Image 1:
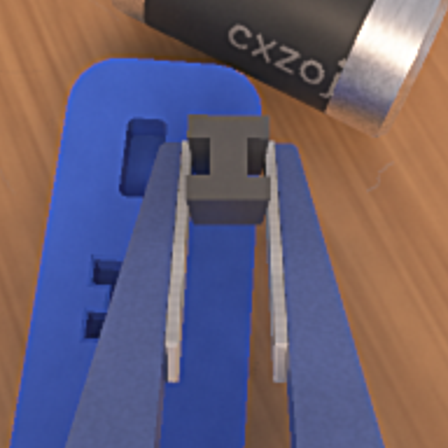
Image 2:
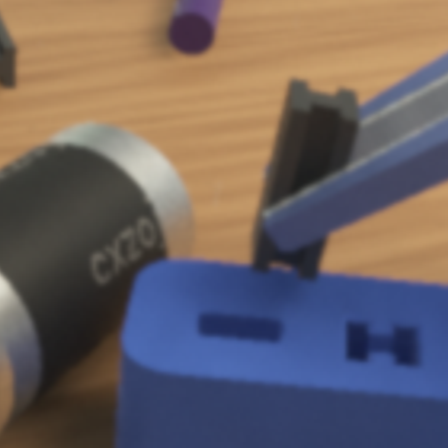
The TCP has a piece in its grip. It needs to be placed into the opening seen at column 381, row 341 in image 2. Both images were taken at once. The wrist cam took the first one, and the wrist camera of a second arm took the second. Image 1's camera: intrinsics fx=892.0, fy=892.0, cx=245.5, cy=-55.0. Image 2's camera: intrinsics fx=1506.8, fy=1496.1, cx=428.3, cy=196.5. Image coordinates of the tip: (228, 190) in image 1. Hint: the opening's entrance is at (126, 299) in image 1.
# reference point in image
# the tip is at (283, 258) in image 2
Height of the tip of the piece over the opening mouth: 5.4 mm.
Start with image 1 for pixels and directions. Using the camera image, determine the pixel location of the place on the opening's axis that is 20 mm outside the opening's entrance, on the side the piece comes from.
(117, 279)

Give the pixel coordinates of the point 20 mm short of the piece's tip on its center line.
(228, 172)

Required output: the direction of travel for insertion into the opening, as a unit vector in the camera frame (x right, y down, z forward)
[-0.05, 0.50, 0.87]

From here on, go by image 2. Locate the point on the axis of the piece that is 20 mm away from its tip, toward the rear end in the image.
(307, 166)

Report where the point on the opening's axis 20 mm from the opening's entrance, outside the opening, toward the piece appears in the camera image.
(397, 245)

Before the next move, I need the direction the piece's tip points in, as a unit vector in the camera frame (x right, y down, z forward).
[-0.26, 0.85, 0.47]

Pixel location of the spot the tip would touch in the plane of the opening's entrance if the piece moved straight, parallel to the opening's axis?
(280, 282)

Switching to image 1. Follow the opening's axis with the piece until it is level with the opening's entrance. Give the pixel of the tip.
(227, 197)

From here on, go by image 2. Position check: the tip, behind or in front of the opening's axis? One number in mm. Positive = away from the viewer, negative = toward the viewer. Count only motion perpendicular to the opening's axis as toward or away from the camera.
15

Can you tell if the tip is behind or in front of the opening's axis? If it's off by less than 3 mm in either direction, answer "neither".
Behind

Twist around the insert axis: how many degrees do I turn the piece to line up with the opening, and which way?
3°, clockwise

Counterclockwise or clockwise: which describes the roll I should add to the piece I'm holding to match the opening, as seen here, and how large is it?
Clockwise, 3°.

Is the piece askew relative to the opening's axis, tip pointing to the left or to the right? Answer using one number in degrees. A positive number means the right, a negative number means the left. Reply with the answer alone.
-7

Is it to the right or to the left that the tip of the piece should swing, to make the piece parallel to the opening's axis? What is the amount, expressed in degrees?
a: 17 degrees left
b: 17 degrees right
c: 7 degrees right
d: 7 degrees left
c

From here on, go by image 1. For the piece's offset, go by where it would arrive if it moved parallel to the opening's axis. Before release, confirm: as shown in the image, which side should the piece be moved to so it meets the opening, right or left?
Left

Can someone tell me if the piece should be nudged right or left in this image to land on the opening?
It should be nudged left.
